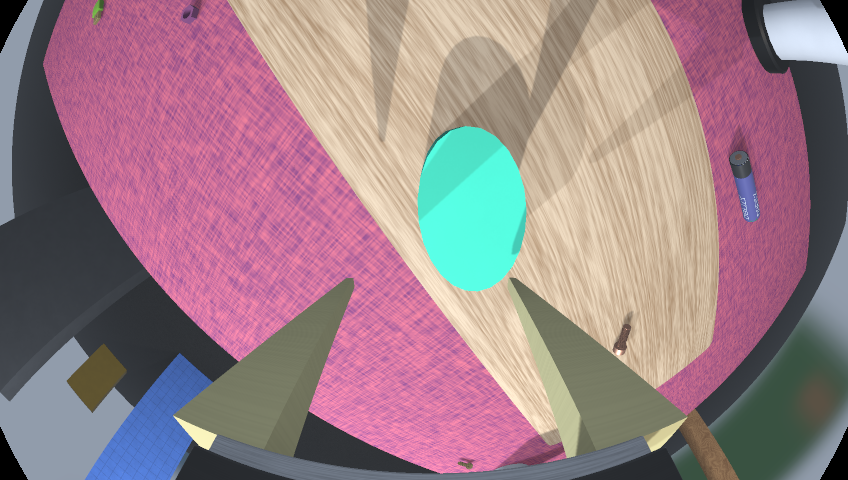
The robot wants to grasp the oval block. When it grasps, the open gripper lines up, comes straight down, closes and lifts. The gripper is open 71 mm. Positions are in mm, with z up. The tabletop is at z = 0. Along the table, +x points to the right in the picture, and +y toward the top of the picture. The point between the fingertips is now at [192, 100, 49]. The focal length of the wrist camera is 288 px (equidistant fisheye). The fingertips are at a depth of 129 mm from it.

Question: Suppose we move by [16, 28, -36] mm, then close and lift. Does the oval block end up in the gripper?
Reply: Yes.

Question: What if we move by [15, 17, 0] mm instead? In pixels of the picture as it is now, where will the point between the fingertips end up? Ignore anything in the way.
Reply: [465, 247]

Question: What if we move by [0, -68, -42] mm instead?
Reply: [429, 336]

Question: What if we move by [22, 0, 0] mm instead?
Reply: [478, 283]

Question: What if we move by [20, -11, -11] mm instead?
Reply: [471, 290]

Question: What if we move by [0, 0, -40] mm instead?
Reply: [430, 248]
